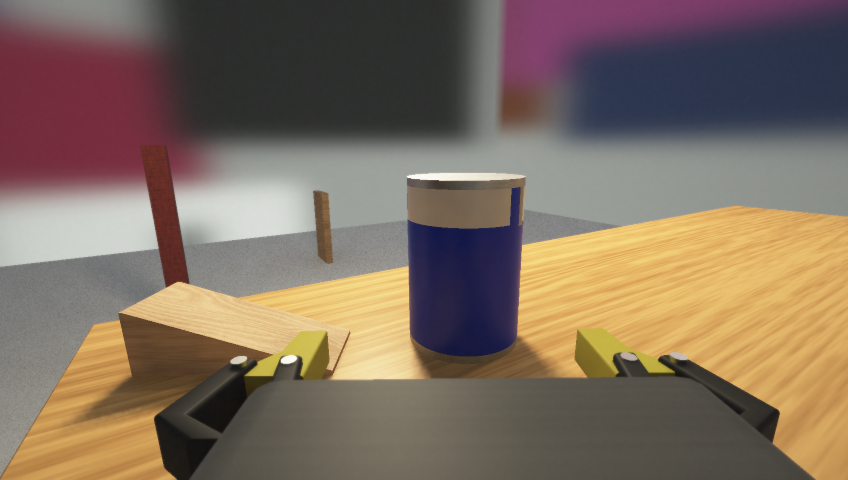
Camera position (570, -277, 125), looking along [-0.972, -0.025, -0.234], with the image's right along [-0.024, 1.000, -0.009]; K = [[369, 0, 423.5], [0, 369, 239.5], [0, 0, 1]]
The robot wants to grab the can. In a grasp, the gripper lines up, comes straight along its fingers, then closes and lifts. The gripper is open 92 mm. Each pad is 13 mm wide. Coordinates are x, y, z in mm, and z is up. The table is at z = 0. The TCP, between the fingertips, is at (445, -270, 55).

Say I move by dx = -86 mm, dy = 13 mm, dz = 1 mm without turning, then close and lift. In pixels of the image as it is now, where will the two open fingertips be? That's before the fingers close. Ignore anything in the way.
(389, 271) and (543, 269)

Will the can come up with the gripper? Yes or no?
No

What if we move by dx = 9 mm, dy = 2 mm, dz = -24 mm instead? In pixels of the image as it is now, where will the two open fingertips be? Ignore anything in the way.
(331, 420) and (584, 418)

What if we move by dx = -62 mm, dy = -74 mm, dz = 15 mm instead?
(220, 260) and (392, 259)

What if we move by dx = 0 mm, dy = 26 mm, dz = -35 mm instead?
(400, 428) and (634, 426)

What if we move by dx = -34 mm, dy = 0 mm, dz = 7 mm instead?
(347, 295) and (549, 293)
